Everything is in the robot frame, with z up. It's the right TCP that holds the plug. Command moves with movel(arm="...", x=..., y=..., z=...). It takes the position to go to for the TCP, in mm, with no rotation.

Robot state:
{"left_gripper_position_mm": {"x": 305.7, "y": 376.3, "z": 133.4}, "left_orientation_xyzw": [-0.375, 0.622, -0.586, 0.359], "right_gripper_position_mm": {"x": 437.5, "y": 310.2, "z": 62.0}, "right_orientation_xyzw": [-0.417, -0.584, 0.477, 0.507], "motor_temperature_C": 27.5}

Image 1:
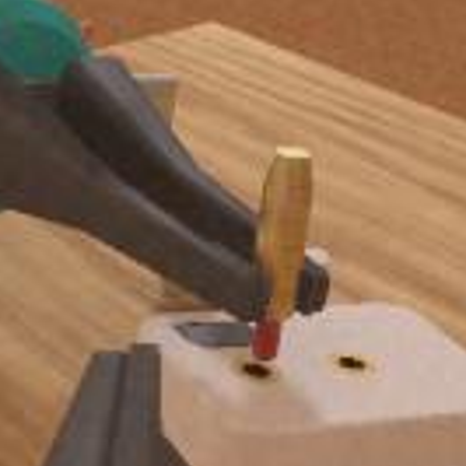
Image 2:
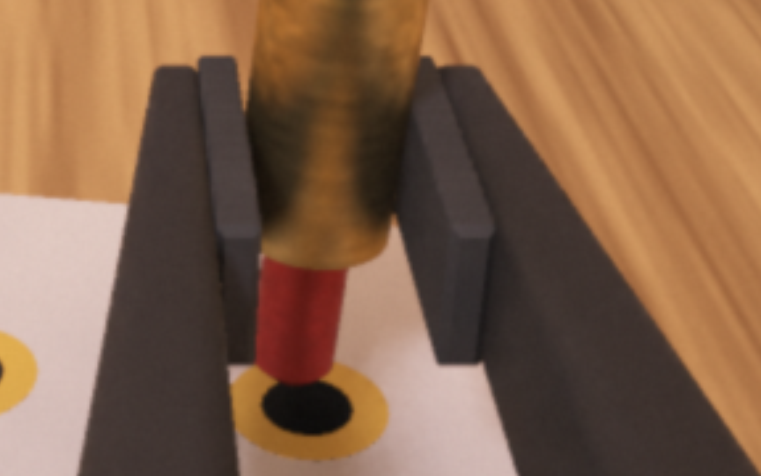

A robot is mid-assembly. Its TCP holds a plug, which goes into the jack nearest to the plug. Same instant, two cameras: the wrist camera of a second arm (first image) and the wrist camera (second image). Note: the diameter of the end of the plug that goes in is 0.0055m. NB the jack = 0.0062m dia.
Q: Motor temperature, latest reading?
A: 27.5 C

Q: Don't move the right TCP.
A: movel(arm="right", x=437.5, y=310.2, z=62.0)
